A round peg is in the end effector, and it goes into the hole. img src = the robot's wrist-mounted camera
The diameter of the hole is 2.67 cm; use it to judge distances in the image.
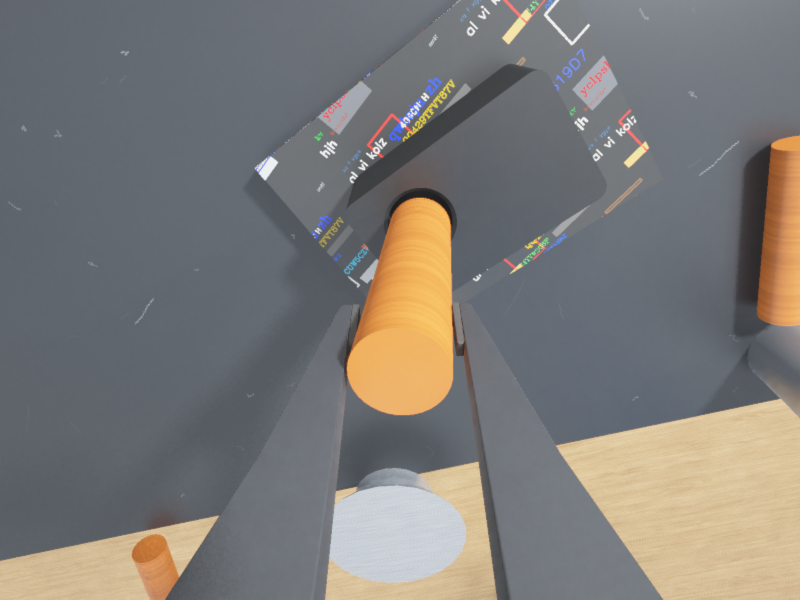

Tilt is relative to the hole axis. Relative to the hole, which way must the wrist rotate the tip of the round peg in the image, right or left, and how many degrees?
Left, 5 degrees
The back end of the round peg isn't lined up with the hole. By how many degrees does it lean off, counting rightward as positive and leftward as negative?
-5°
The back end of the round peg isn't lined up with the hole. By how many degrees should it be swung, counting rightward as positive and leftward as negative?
+5°
